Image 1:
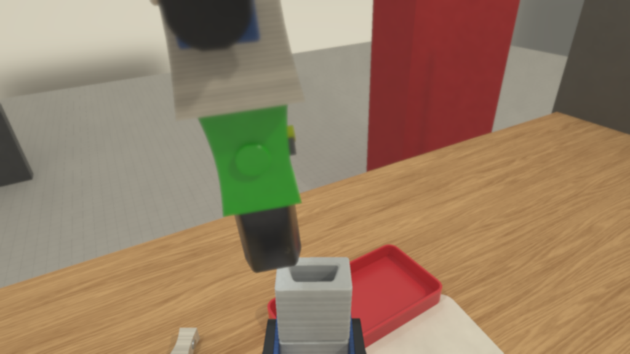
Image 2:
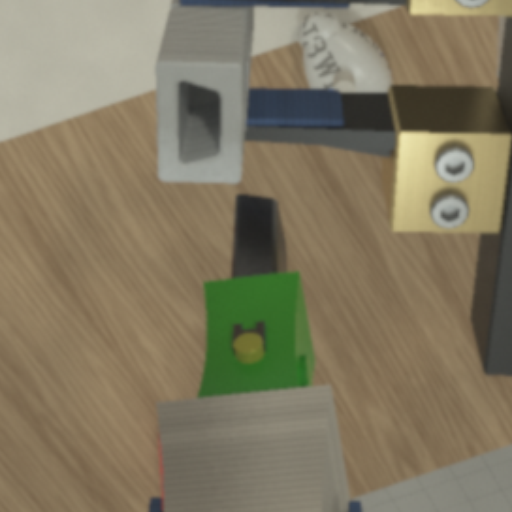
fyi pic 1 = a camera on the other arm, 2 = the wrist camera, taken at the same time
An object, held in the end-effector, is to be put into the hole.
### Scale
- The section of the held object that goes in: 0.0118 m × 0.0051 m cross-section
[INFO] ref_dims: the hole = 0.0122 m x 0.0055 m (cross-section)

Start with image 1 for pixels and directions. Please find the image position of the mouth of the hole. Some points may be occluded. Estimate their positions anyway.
(313, 271)

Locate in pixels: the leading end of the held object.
(274, 261)

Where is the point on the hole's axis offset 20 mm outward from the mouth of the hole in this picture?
(312, 202)

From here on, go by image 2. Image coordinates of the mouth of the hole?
(199, 125)

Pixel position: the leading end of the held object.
(262, 227)

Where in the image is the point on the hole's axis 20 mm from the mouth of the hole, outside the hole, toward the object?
(185, 210)

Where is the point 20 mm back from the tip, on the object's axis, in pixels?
(260, 344)

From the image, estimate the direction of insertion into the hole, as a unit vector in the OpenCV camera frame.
[0.02, -0.45, 0.89]

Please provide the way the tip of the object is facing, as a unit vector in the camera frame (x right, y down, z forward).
[0.01, -0.52, 0.85]

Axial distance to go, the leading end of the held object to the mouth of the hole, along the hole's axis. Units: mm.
11.4 mm

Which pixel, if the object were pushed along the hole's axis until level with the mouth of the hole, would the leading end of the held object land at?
(265, 179)

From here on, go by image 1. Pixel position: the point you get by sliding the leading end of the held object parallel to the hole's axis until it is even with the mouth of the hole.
(277, 300)

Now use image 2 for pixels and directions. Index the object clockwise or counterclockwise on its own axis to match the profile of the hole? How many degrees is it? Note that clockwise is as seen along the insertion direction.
9° clockwise

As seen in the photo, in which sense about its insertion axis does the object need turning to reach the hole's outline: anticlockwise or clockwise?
clockwise

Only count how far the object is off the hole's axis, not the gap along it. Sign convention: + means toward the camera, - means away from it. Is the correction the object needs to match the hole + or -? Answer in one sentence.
The correction is +.

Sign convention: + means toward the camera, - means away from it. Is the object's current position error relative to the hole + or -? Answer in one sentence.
The error is -.

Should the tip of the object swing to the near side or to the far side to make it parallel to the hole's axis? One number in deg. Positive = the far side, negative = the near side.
5

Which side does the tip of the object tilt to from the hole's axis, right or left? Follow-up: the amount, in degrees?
1° left

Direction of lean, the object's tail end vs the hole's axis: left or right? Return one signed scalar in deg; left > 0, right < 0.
-1

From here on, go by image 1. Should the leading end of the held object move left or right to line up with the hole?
Right

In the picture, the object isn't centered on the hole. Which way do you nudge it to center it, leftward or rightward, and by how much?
Rightward, 8.4 mm
